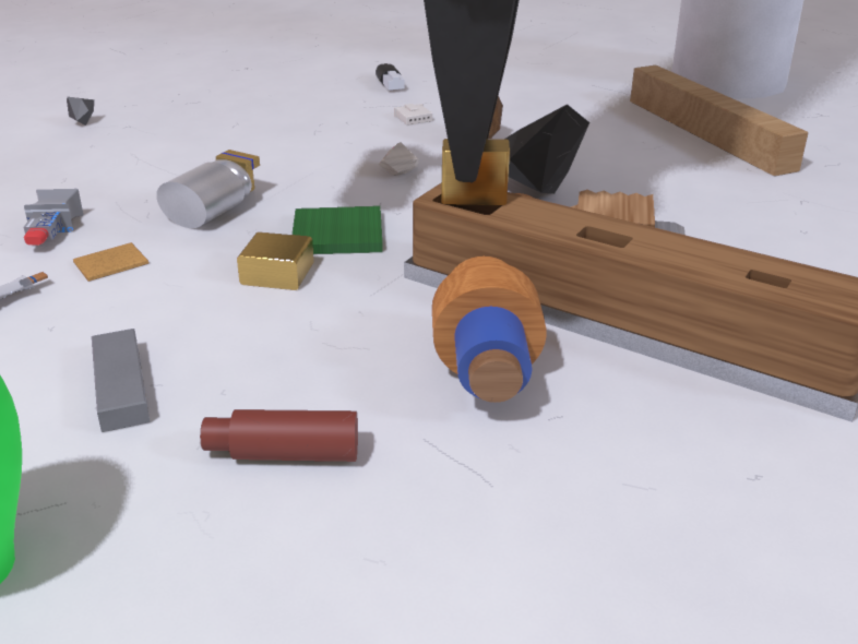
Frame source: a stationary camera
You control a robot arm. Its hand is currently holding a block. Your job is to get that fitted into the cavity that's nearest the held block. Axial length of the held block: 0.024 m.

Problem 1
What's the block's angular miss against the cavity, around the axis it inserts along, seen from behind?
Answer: 30 degrees counterclockwise
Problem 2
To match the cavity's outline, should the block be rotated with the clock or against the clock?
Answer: with
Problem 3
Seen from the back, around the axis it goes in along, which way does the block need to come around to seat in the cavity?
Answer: Clockwise
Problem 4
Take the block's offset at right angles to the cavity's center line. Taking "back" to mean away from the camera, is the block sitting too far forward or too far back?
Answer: too far back
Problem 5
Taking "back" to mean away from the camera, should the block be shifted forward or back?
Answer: forward
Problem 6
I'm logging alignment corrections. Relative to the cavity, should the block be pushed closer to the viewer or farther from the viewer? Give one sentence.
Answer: It should be pushed closer to the viewer.
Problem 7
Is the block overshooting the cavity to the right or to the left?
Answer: right
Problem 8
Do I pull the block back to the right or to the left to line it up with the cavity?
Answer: left
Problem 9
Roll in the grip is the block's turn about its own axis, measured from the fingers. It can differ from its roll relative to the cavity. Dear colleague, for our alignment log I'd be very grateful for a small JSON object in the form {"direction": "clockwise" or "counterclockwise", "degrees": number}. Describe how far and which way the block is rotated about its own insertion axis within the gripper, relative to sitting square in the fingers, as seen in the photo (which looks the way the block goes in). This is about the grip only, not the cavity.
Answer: {"direction": "counterclockwise", "degrees": 7}
